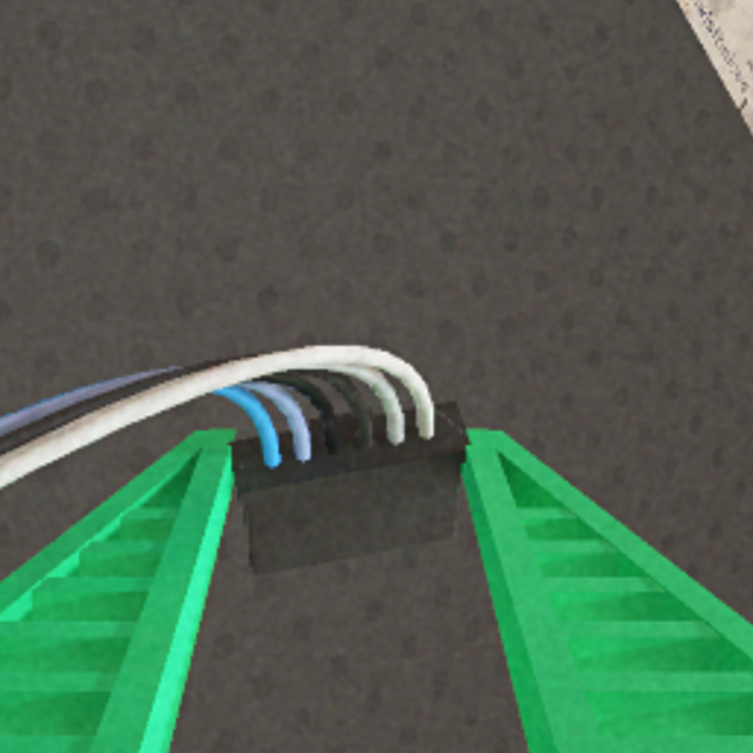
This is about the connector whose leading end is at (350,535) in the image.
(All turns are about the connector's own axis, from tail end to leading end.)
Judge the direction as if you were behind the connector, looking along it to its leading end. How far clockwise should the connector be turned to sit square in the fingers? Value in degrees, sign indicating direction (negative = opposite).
13
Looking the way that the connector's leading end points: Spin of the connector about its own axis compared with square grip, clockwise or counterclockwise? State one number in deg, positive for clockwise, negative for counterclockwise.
-13
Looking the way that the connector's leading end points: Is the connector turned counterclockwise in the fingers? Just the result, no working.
Yes
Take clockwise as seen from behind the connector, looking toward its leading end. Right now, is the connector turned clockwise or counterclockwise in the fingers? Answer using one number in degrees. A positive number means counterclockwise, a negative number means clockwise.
13
